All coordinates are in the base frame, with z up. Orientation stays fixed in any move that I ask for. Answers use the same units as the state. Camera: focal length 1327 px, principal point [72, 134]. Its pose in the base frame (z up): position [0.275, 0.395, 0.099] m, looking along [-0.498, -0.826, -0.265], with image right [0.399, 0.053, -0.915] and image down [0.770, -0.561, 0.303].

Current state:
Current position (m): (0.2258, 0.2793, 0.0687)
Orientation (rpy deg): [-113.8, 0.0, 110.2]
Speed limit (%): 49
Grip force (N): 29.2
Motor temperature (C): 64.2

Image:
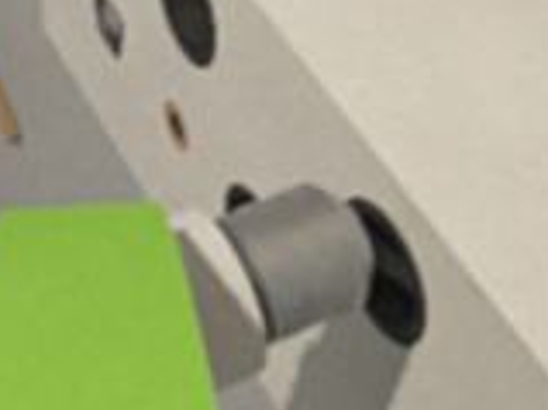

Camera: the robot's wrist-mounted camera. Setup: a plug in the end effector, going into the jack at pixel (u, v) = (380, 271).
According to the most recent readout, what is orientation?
[-113.8, 0.0, 110.2]
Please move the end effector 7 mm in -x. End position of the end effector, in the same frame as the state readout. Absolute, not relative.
(0.2188, 0.2793, 0.0687)
